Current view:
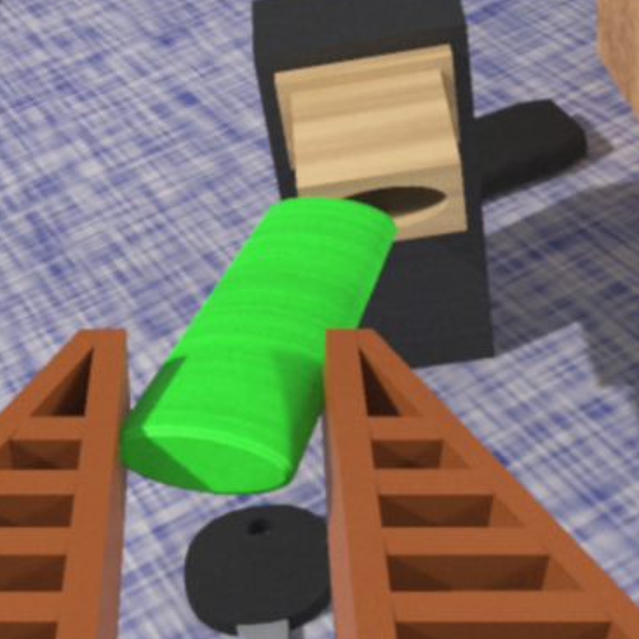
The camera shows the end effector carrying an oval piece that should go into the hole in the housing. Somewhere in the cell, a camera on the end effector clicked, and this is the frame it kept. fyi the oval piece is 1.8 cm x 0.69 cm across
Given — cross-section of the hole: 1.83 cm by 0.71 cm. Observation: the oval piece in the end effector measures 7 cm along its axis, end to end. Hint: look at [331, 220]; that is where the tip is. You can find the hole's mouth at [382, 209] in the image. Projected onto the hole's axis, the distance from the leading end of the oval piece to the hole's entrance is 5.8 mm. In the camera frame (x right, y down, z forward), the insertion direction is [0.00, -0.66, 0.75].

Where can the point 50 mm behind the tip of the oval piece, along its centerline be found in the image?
[248, 373]
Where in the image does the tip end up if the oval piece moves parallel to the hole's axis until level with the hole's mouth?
[329, 196]
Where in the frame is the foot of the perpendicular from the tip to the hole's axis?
[386, 233]
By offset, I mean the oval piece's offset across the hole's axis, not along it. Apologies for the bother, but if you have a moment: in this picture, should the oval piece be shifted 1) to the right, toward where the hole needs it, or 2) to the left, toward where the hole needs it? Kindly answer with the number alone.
1
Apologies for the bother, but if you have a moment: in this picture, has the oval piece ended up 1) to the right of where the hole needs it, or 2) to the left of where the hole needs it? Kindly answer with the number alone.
2
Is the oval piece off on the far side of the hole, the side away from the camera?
No
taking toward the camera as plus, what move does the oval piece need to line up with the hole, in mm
-3 mm
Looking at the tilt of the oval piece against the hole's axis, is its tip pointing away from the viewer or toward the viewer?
away
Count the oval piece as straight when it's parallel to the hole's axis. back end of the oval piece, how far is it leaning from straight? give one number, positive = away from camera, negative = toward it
-18°
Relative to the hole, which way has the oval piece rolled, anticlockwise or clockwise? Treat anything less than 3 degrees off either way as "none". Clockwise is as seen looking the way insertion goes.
clockwise
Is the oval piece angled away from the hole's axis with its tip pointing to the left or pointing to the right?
right
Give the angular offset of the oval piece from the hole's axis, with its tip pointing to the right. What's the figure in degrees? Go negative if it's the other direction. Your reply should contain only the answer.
+11
